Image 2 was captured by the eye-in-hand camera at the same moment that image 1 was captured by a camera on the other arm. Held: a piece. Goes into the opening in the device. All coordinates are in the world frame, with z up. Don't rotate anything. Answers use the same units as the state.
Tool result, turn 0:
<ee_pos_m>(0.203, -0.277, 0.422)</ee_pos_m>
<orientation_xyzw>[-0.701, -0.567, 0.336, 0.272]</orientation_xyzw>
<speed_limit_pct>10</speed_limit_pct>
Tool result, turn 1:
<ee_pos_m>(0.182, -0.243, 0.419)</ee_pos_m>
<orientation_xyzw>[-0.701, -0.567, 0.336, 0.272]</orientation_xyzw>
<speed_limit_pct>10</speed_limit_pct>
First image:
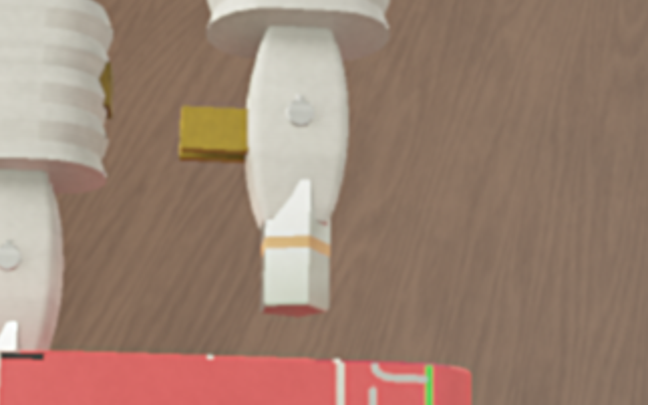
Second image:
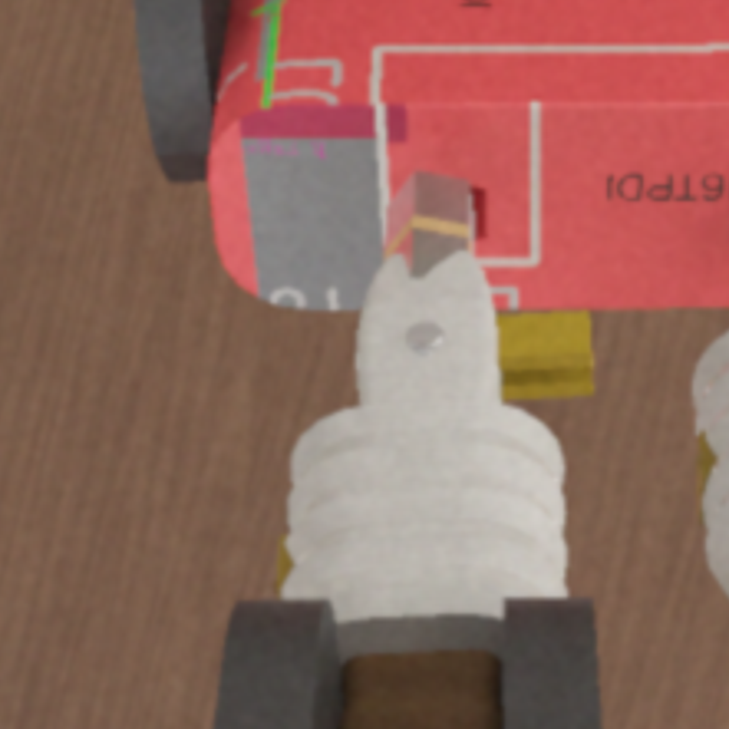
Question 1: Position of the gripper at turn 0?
(0.203, -0.277, 0.422)
